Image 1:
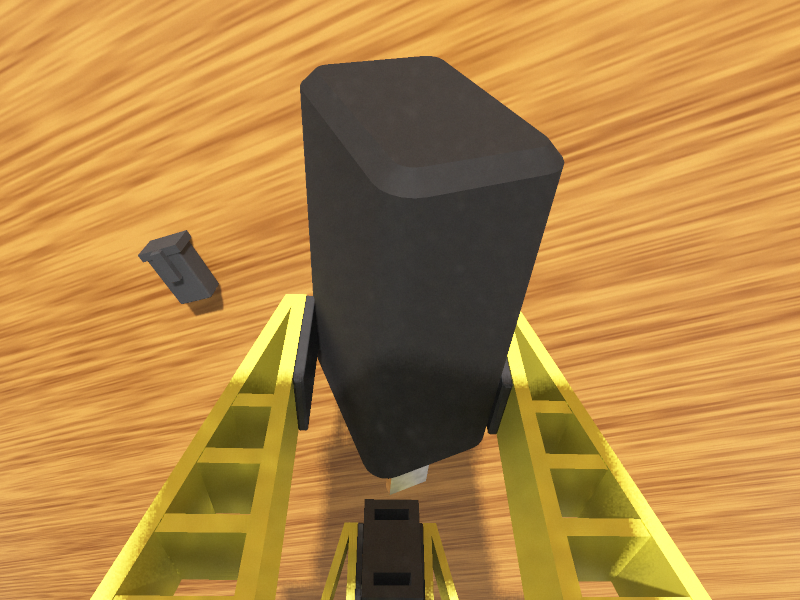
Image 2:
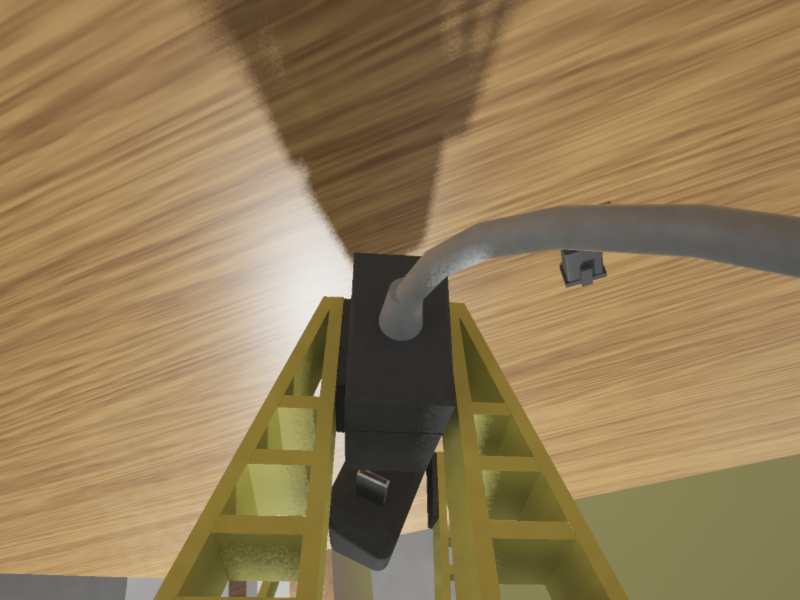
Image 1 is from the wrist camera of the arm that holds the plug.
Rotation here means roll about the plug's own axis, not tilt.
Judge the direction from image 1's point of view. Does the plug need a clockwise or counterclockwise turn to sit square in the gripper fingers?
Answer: clockwise
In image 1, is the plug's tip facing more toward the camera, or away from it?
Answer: away
